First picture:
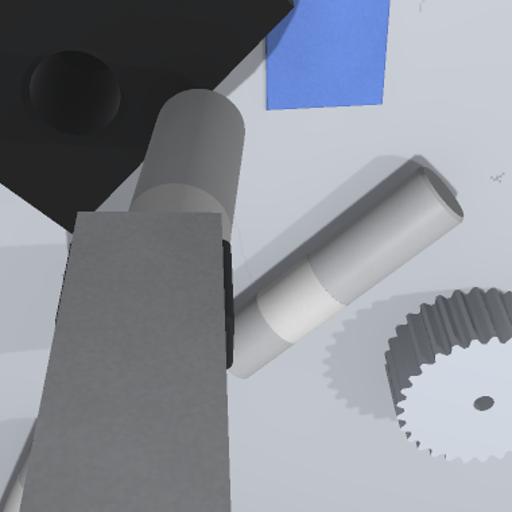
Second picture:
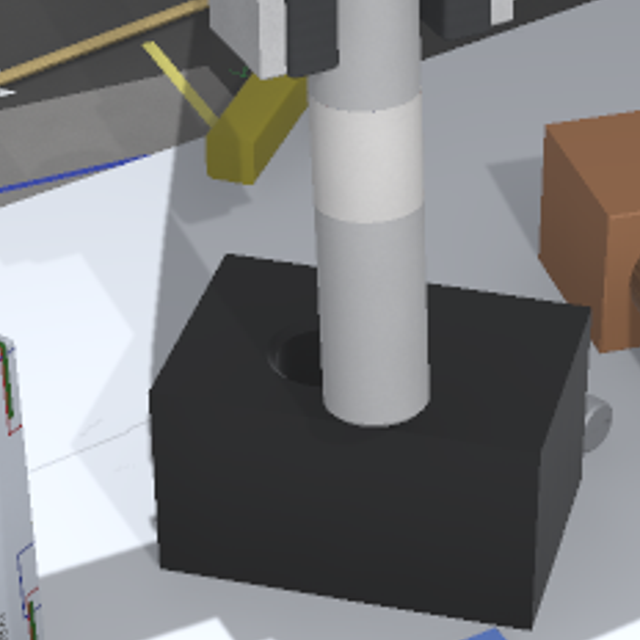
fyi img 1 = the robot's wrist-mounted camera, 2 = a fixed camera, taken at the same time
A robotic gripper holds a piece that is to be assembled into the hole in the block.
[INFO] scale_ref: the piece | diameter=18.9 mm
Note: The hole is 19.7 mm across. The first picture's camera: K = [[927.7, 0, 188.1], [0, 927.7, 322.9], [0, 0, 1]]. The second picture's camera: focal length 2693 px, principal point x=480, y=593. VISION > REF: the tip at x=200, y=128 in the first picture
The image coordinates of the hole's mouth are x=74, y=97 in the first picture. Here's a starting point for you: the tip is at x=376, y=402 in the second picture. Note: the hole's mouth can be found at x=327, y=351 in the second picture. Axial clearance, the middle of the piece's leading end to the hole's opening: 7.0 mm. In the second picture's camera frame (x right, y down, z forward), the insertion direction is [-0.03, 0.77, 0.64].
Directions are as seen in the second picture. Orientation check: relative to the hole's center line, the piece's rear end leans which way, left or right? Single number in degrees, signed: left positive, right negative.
2
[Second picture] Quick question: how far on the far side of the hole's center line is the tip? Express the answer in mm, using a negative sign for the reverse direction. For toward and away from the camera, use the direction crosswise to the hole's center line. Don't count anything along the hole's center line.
-26
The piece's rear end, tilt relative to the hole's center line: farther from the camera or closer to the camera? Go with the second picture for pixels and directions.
Farther
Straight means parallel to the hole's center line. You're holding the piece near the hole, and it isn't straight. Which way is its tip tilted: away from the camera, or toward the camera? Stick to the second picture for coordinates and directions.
toward
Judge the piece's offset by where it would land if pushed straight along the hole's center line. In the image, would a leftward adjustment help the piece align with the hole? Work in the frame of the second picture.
Yes
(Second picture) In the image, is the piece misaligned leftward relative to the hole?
No
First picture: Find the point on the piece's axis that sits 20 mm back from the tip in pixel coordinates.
x=190, y=174
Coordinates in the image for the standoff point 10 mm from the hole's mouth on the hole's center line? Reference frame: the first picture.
x=69, y=118
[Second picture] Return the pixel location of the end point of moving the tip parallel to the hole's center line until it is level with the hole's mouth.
x=376, y=433
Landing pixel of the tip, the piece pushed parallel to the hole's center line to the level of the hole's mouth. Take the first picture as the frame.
x=200, y=113
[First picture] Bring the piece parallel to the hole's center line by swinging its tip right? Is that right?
No
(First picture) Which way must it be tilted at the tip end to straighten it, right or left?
left
